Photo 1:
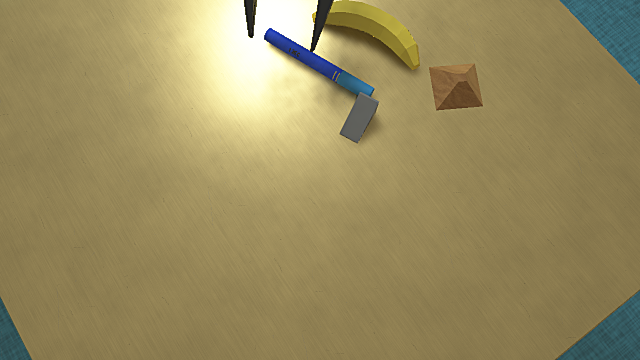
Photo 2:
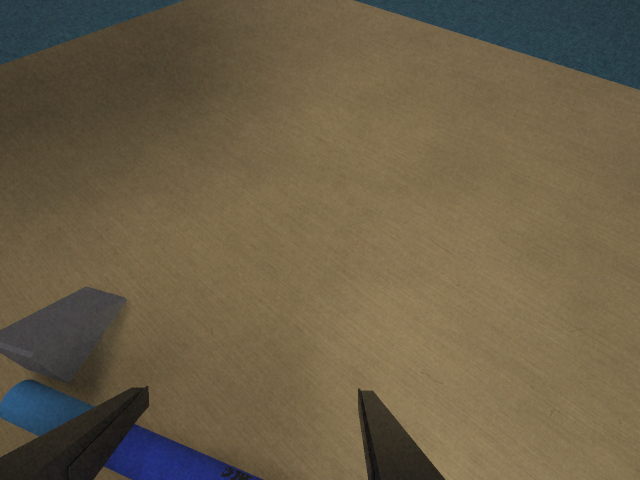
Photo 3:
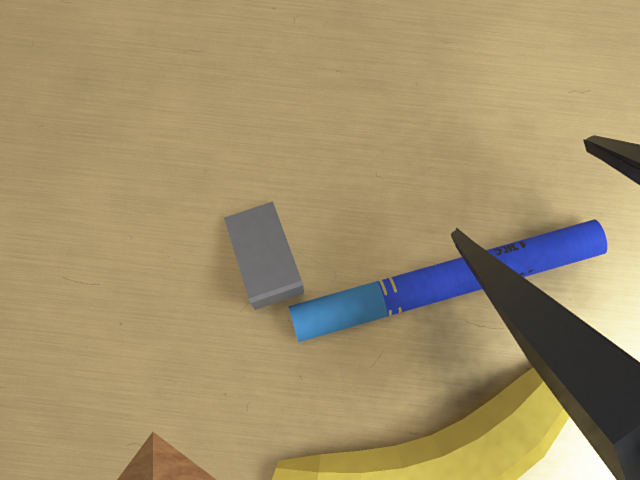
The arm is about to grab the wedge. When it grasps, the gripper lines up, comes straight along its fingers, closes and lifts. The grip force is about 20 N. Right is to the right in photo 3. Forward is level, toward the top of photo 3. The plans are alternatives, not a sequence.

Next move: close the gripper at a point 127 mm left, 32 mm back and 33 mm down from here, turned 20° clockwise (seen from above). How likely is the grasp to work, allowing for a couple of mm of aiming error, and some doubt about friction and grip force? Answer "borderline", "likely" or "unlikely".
unlikely

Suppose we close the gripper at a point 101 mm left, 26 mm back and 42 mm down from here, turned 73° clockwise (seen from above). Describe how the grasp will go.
A finger hits the marker on the way in.

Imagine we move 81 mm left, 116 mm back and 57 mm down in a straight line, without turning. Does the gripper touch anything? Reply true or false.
true
